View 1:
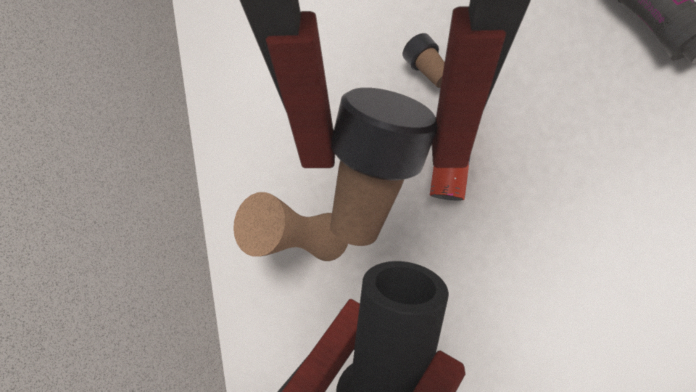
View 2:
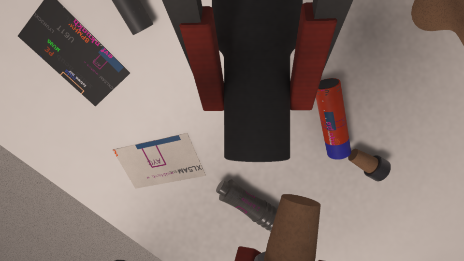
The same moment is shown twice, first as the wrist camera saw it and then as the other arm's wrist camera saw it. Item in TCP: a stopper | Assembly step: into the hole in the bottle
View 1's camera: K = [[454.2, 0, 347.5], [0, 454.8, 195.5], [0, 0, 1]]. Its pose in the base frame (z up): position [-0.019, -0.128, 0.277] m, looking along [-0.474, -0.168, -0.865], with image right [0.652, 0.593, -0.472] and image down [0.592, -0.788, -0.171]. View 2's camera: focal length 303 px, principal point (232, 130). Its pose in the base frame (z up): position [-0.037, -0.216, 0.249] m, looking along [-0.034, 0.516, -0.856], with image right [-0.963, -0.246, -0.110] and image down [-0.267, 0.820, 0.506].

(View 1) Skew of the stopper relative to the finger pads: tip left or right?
Left
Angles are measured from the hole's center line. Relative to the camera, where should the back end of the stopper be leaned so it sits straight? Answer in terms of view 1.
Away from the camera
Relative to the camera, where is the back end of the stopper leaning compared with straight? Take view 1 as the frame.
Toward the camera
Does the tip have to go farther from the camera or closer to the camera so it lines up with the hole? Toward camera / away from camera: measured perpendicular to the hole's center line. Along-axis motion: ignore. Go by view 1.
Closer
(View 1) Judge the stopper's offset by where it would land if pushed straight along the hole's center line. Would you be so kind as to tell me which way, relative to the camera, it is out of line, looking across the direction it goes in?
Away from the camera
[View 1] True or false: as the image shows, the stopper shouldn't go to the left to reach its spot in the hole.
True
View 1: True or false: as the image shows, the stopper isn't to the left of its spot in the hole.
False
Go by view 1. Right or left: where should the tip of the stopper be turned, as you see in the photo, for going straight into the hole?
right
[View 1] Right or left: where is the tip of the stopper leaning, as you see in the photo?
left
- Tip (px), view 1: (354, 230)
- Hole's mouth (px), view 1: (405, 284)
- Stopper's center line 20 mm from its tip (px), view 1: (374, 162)
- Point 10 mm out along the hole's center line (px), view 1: (411, 252)
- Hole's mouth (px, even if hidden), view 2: (257, 158)
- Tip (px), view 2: (300, 199)
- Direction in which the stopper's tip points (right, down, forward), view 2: [0.18, -0.98, -0.03]
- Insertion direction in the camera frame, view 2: [0.00, -1.00, -0.02]
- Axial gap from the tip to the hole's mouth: 13 mm
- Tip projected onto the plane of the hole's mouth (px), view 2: (300, 160)
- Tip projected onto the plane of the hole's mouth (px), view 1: (349, 271)
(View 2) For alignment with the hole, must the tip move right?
No
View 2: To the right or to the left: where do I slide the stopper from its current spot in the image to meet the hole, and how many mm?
To the left, 14 mm
